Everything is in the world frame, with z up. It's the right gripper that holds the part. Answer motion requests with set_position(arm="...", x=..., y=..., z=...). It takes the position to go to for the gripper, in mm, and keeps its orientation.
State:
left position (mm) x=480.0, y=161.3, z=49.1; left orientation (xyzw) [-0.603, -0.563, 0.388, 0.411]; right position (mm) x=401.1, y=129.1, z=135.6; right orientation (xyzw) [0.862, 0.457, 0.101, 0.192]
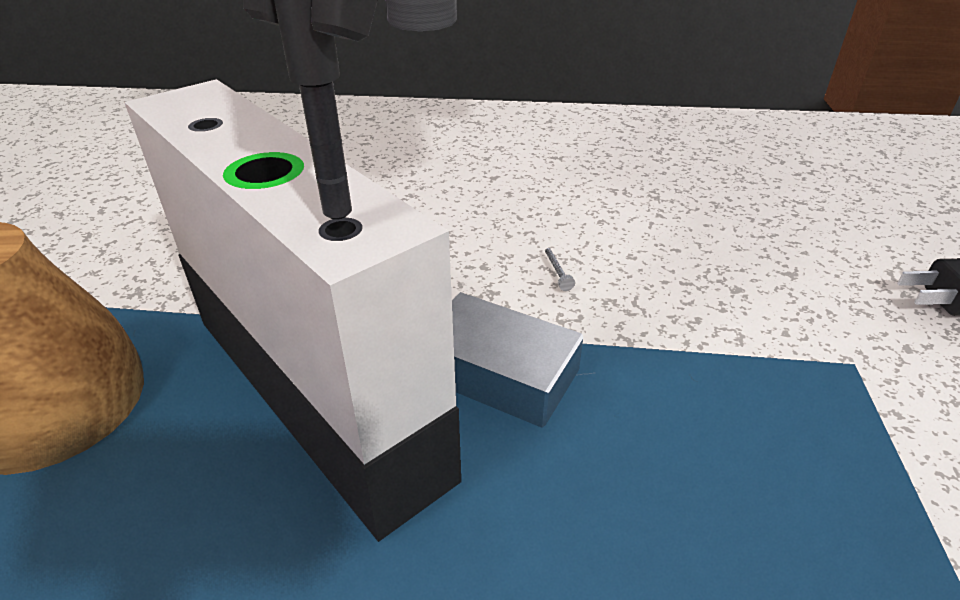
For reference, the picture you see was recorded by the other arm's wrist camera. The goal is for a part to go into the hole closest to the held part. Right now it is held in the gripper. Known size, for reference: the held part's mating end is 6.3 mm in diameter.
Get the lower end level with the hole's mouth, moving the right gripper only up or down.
set_position(arm="right", x=401.1, y=129.1, z=131.8)
